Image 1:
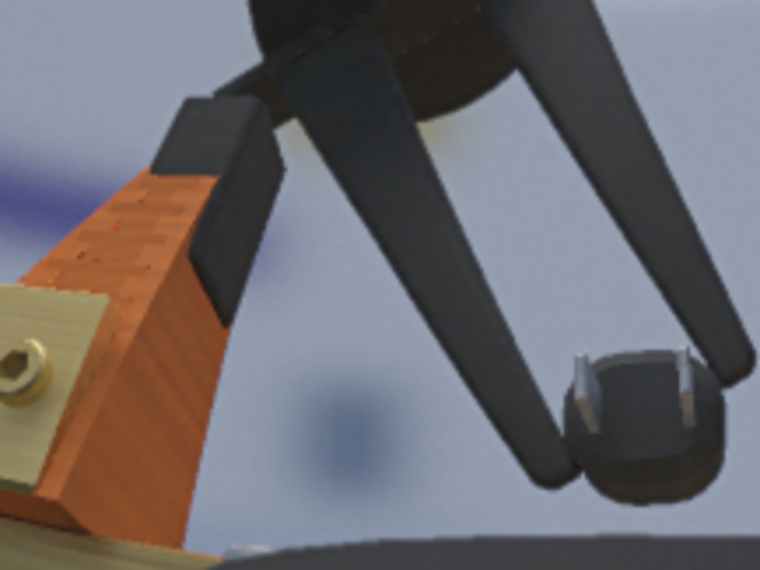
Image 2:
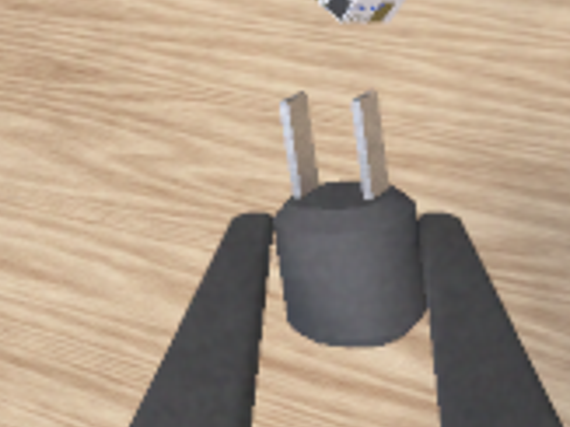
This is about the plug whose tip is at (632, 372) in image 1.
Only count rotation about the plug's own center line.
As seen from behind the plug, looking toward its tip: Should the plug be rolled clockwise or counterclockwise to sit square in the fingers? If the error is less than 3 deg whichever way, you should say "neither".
clockwise
